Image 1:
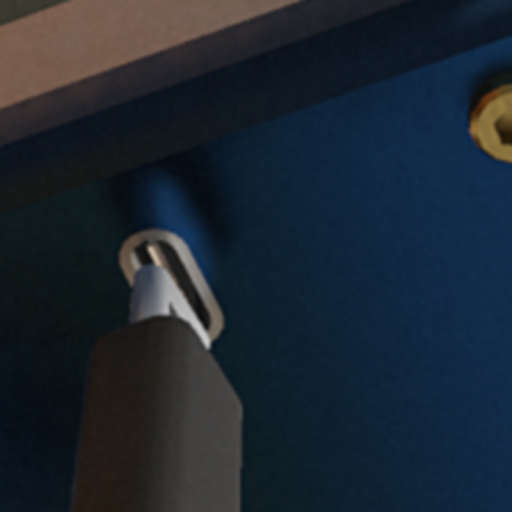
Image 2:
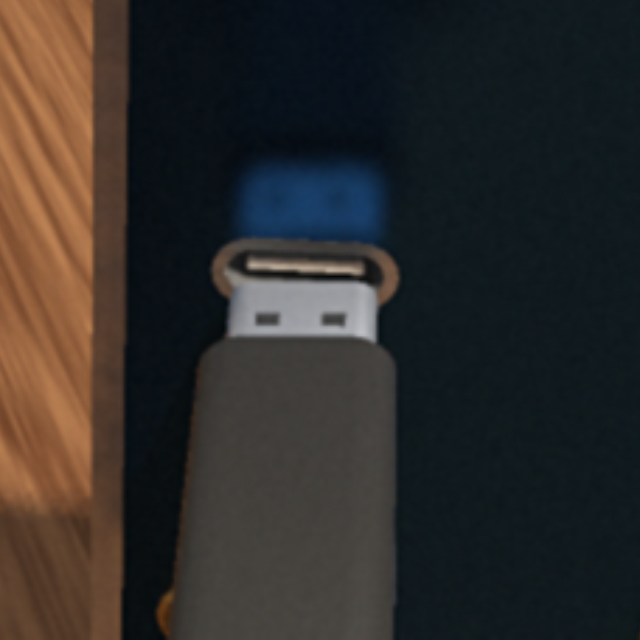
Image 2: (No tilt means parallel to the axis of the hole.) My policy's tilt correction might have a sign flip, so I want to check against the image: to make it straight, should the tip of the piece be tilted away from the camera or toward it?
The tip should be tilted away from the camera.

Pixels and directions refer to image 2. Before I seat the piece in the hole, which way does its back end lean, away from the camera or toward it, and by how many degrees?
Away from the camera, by 2 degrees.

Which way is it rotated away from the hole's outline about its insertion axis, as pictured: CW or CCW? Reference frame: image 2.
CCW

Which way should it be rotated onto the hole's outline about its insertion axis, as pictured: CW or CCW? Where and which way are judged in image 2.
CW

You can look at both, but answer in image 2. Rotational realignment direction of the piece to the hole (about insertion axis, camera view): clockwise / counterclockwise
clockwise
